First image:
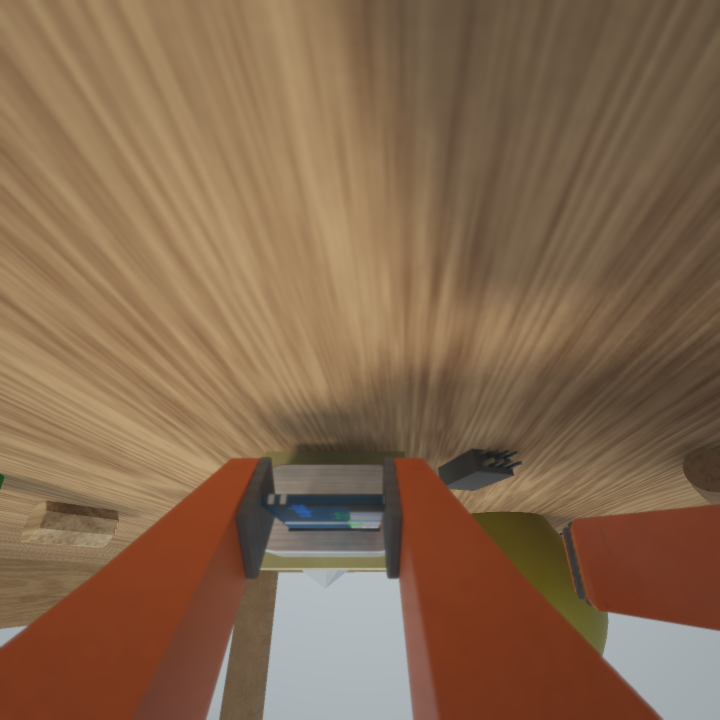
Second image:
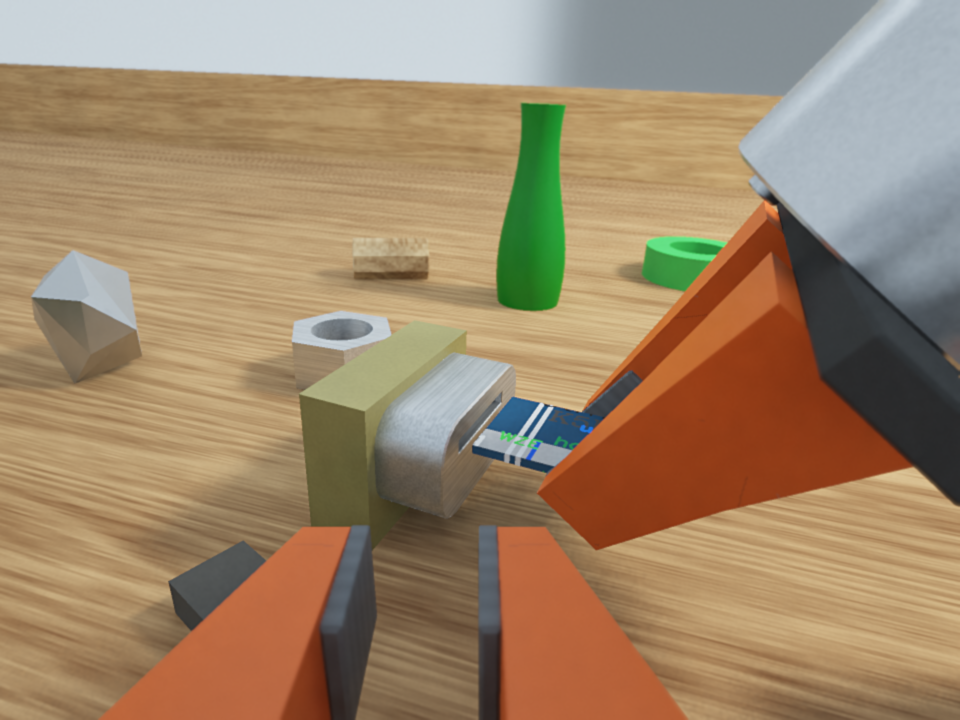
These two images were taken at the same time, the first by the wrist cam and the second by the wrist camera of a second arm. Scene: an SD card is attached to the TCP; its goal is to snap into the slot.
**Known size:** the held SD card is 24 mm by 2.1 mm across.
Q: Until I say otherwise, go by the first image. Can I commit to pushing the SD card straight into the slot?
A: Yes. It's lined up and straight, so slide it straight in.
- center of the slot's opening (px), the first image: (334, 524)
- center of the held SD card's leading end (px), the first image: (333, 523)
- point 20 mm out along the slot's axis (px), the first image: (329, 512)
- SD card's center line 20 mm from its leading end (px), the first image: (328, 510)
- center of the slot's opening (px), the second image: (482, 420)
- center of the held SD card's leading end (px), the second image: (493, 422)
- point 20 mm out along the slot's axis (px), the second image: (568, 441)
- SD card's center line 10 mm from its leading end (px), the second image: (535, 433)
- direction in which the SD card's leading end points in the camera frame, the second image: [-0.92, -0.19, 0.34]
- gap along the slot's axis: 2.7 mm
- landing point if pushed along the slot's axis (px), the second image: (482, 419)
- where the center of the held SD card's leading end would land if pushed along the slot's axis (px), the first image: (334, 525)
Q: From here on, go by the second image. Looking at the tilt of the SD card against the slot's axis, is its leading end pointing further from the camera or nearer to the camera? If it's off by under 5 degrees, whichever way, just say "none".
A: none
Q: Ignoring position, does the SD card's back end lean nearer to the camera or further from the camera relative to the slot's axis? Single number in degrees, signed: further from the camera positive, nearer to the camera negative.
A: 0
